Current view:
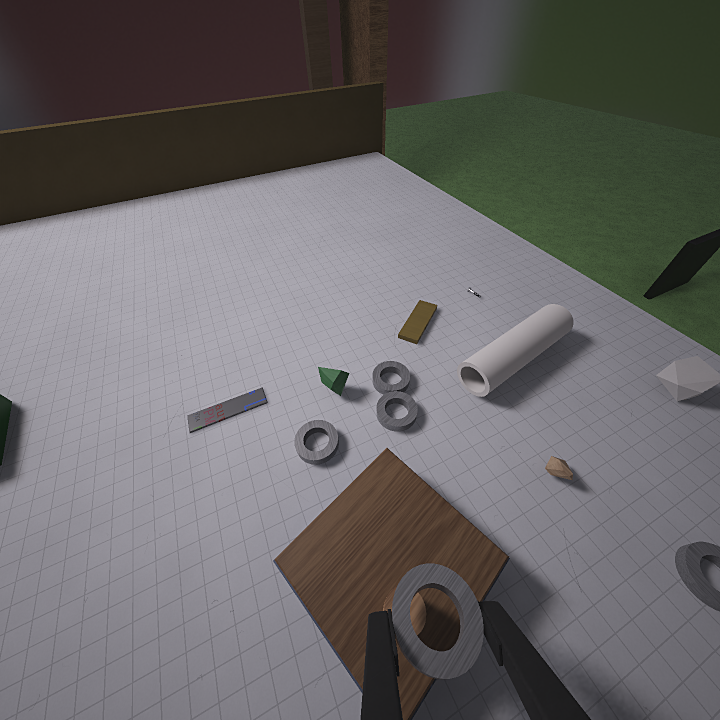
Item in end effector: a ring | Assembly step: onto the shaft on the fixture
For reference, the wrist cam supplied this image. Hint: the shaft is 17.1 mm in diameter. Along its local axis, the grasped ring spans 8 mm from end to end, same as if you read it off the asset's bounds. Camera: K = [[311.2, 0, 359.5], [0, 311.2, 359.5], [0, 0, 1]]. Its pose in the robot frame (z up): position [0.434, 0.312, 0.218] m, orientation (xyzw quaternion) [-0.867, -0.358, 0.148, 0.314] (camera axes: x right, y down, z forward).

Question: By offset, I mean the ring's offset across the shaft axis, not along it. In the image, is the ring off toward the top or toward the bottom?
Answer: Bottom
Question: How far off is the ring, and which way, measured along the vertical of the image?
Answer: 2.6 mm toward the bottom
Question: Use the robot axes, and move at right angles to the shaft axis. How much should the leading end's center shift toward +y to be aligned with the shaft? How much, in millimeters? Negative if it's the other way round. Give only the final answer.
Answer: -5.2
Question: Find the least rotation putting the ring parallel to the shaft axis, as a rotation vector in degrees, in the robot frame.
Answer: [3, 5, 0]
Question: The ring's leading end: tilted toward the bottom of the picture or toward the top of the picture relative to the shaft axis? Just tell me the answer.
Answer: down
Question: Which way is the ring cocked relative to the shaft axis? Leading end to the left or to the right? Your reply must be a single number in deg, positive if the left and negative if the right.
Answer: -1.0
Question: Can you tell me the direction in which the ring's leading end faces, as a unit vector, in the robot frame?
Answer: [0.09, -0.06, -0.99]
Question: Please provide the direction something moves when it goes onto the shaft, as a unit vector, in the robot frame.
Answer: [0.00, 0.00, -1.00]
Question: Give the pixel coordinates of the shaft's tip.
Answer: (405, 610)
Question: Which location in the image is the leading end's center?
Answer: (434, 618)
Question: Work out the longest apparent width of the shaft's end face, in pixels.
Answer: 54 px
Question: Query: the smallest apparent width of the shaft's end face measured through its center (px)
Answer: 41 px
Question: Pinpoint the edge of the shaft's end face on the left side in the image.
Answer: (384, 610)
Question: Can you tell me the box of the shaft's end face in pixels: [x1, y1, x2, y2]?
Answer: [384, 585, 426, 638]
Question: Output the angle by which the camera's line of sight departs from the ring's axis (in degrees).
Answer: 10.1 degrees
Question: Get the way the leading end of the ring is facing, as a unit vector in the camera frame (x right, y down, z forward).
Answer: [0.05, 0.72, 0.69]
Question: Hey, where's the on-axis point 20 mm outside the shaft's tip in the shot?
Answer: (409, 608)
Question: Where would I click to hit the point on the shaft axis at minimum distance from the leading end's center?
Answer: (407, 609)
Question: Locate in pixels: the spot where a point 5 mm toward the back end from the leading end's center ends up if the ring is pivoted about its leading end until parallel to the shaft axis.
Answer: (436, 618)
